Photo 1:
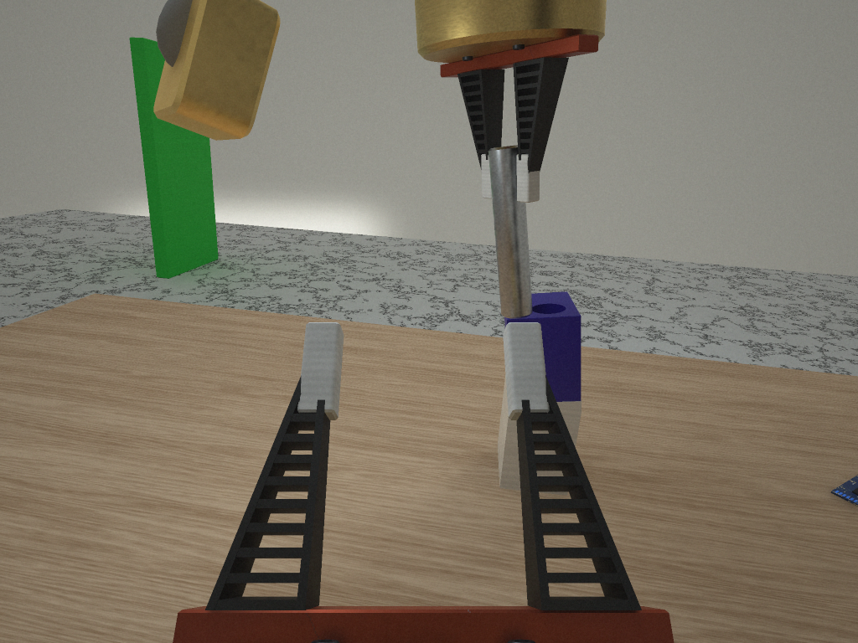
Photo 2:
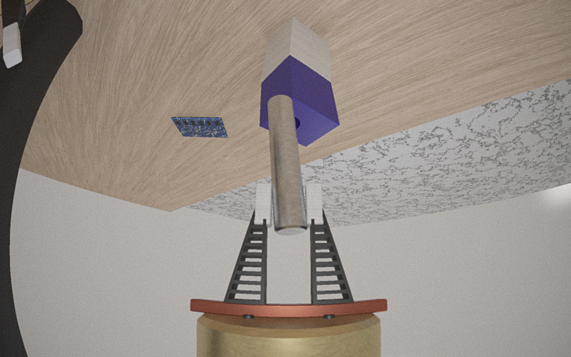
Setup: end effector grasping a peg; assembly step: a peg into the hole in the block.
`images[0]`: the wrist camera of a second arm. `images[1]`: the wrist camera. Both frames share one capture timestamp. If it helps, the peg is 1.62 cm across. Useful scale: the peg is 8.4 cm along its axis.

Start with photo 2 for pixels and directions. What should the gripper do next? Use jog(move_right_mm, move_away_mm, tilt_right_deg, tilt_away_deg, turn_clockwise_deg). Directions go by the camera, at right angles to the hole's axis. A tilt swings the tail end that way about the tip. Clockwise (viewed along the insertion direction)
jog(4.8, 28.3, -2, 0, 0)
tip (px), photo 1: (517, 314)
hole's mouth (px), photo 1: (548, 308)
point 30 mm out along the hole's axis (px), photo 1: (547, 255)
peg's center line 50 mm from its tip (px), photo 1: (510, 218)
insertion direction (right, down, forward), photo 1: [0.09, 0.95, 0.31]
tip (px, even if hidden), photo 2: (280, 102)
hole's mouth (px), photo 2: (287, 123)
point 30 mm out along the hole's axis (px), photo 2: (289, 158)
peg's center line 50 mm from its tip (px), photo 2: (285, 170)
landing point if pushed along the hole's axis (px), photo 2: (280, 97)
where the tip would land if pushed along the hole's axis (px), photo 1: (517, 323)
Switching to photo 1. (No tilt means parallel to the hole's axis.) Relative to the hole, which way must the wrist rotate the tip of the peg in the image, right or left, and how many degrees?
Left, 2 degrees
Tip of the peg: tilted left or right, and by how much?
Right by 2°
